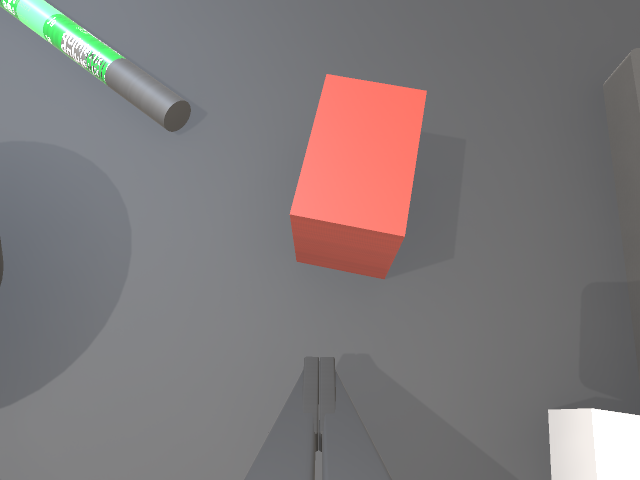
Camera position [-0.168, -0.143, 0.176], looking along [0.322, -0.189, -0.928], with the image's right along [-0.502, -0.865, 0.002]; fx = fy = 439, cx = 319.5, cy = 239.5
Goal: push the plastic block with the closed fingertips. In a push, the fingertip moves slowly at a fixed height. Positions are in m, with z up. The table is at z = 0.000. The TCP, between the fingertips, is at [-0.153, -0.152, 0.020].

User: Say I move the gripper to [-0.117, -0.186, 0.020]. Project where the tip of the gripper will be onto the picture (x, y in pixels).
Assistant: [349, 234]

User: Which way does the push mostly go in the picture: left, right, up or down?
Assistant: up

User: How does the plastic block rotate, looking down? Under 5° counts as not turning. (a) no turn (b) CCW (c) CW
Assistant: a
